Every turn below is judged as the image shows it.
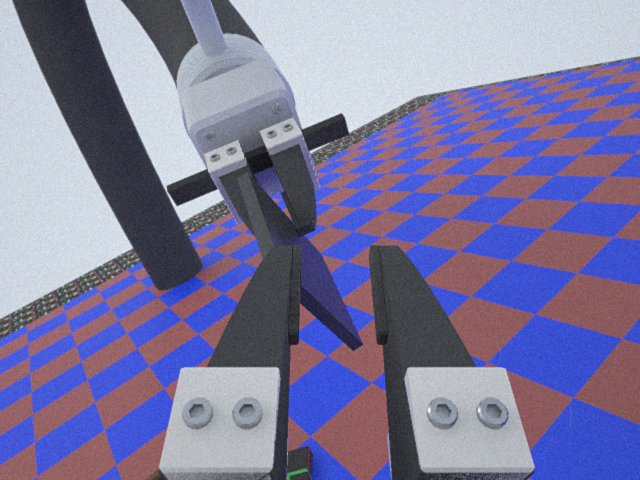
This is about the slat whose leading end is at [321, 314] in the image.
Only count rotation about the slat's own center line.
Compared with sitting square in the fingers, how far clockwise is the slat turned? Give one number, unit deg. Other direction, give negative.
-14
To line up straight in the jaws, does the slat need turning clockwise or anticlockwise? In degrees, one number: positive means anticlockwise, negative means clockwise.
-14
